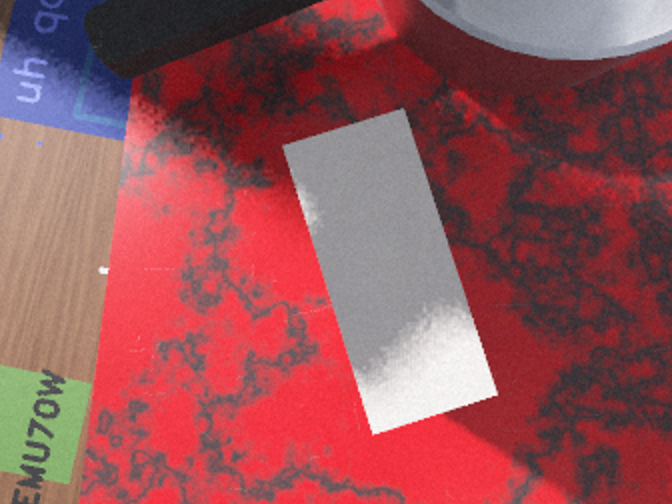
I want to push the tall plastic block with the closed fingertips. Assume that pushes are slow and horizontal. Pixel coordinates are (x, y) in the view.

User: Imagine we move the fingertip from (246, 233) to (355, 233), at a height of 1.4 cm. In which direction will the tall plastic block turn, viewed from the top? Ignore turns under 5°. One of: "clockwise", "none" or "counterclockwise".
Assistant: clockwise
